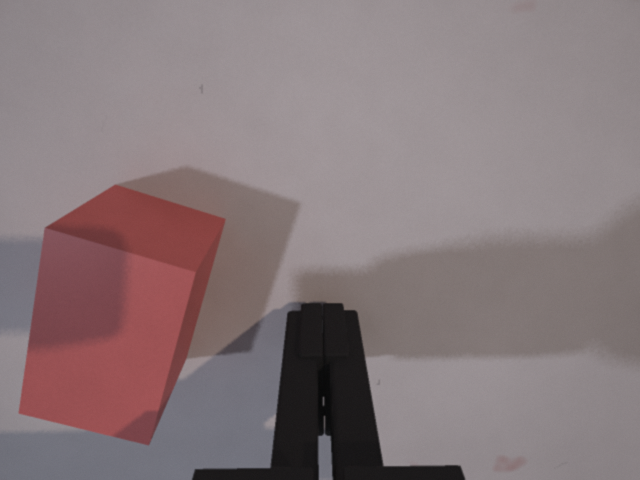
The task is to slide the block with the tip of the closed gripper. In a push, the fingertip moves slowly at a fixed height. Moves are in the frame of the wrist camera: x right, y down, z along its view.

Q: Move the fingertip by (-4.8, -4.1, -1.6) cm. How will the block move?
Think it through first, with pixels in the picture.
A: The push goes from (322, 339) to (140, 194).
In the picture, it goes mostly left.
The center of mass is at (131, 307). Projected to the push's height, it's at (145, 289).
The push's line passes above the center of mass.
Pushing left, above the center of mass, turns it counterclockwise.
Answer: It slides, and turns counterclockwise by about 50° (seen from above).
